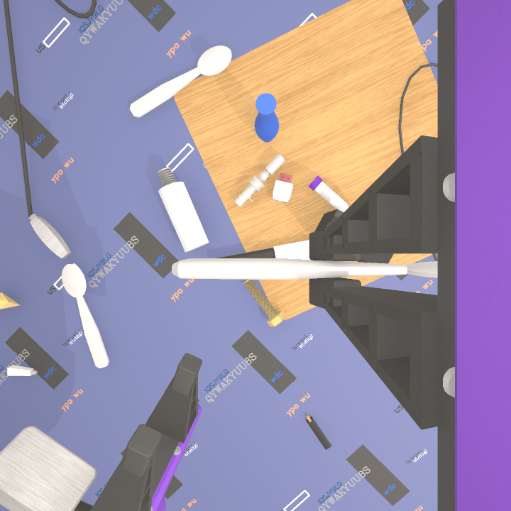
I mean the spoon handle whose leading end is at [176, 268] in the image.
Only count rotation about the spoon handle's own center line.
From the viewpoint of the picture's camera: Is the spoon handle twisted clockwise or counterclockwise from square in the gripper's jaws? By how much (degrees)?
counterclockwise, 4 degrees
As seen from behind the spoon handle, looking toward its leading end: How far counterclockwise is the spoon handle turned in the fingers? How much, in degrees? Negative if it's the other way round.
4
